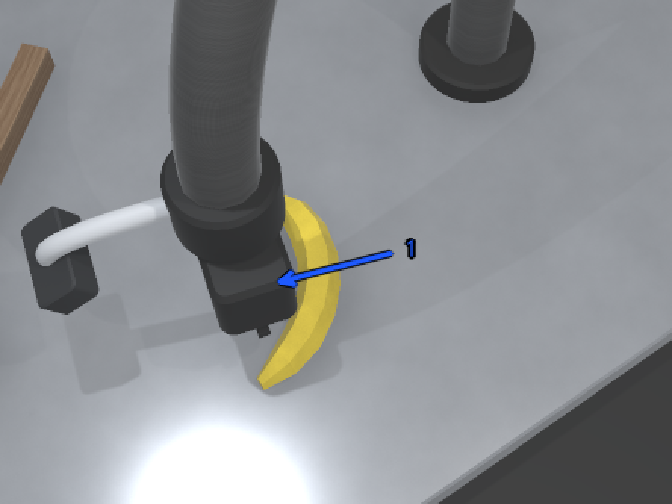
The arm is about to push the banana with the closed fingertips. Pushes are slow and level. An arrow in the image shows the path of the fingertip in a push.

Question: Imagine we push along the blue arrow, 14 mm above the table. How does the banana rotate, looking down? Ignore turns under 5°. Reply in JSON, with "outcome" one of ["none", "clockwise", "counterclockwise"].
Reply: {"outcome": "counterclockwise"}
